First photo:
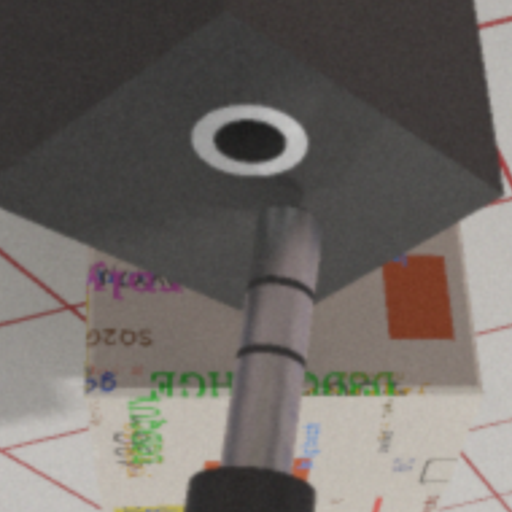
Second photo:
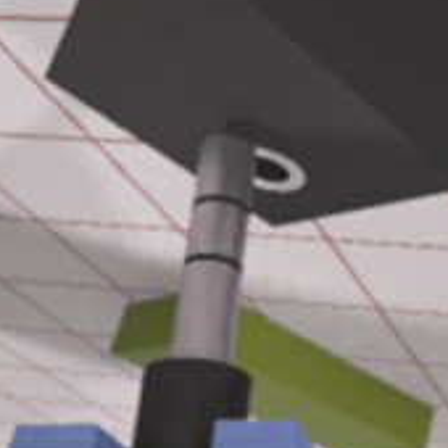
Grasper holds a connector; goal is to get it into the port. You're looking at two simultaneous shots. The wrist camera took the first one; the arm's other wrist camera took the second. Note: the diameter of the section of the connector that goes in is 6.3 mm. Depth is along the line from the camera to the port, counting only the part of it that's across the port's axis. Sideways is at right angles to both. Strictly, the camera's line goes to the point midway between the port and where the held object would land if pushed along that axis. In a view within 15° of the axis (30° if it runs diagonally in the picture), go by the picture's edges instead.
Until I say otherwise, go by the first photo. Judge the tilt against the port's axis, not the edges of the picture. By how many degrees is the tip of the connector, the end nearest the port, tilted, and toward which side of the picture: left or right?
9° to the right

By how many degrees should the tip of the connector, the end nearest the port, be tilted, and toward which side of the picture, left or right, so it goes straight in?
9° to the left

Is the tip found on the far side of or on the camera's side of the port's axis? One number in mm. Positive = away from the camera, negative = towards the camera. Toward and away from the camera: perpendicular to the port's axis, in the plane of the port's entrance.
+9

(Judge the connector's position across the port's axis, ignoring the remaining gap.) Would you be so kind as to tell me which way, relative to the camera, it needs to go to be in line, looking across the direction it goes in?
Toward the camera

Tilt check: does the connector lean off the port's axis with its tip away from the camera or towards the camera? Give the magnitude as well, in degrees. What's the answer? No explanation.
towards, 3 degrees

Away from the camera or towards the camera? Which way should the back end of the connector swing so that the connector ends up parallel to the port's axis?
towards

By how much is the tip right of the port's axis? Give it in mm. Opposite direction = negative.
+3

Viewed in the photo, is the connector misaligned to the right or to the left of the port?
Right
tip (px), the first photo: (291, 216)
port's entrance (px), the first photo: (250, 141)
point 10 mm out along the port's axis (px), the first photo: (254, 226)
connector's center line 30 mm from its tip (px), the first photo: (253, 489)
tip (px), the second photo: (230, 143)
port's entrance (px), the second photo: (264, 169)
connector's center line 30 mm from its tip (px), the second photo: (198, 376)
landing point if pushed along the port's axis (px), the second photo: (235, 126)
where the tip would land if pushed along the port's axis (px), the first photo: (289, 197)

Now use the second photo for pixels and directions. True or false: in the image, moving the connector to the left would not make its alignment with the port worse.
False
